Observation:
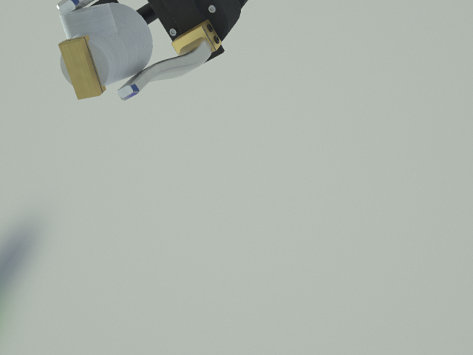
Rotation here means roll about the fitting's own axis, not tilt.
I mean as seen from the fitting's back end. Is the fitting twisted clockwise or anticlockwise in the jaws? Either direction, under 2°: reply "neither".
Anticlockwise
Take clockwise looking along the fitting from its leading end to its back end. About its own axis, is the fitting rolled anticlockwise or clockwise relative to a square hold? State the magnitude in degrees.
Clockwise, 19°
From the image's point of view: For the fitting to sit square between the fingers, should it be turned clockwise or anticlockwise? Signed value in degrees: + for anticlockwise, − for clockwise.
19
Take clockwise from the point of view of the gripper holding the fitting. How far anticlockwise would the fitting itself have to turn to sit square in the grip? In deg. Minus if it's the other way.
-19
